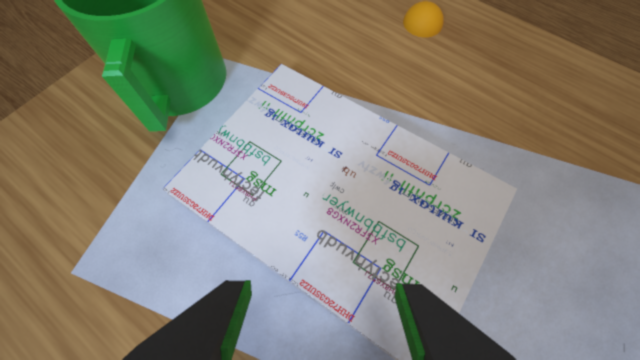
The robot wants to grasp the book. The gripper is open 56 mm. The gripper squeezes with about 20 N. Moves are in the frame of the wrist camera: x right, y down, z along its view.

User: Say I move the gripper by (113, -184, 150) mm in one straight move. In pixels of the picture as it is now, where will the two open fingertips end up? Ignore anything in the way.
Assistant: (422, 12) and (488, 13)

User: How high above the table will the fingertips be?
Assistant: 26 mm

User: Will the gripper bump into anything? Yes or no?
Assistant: No

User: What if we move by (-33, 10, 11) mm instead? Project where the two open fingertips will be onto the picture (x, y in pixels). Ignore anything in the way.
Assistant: (179, 301) and (310, 303)

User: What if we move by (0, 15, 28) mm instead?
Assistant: (264, 299) and (381, 301)
